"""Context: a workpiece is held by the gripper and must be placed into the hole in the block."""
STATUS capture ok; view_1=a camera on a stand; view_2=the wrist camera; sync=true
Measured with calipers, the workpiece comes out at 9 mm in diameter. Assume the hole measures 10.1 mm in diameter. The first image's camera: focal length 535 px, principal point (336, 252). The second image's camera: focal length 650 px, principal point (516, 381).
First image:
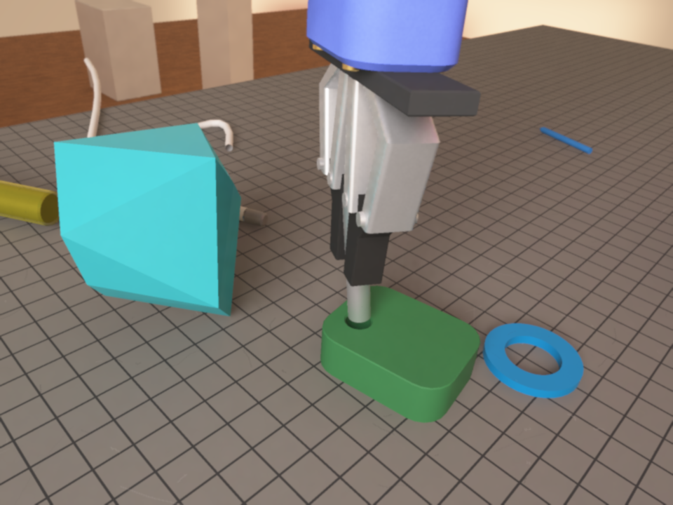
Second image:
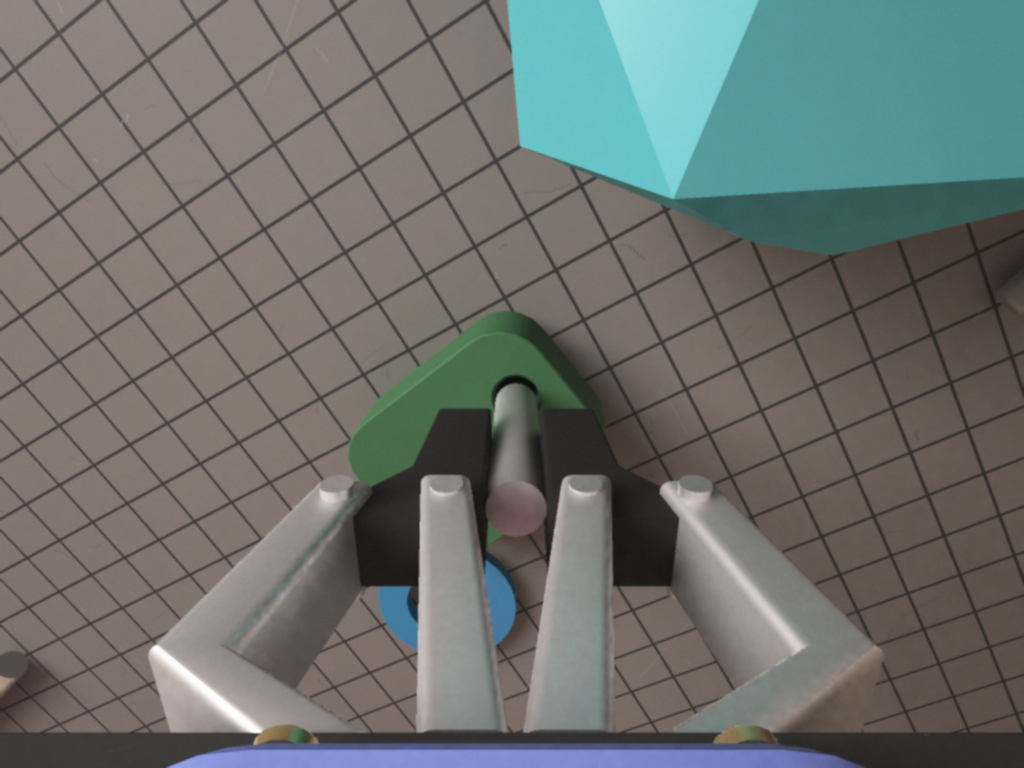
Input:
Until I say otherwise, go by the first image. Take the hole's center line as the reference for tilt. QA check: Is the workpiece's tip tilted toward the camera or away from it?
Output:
The tip is tilted 2° toward the camera.
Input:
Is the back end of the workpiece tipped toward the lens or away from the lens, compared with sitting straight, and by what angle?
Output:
Away from the lens, 2°
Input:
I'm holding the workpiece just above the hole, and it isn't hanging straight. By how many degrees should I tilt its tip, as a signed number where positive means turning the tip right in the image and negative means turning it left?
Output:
-7°
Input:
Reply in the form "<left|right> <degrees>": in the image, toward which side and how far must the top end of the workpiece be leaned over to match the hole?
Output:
right 7
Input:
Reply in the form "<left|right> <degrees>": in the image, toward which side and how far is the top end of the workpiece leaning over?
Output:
left 7
